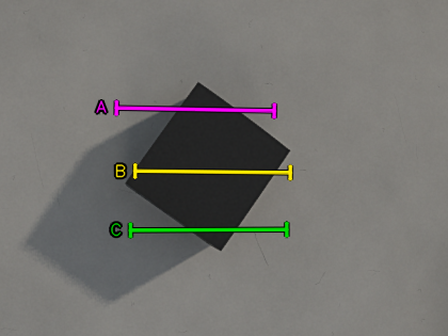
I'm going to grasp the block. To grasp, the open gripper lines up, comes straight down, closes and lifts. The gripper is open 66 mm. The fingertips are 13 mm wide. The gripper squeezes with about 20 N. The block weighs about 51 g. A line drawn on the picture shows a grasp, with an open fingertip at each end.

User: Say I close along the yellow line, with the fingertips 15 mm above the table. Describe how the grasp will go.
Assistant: A finger hits the block on the way in.
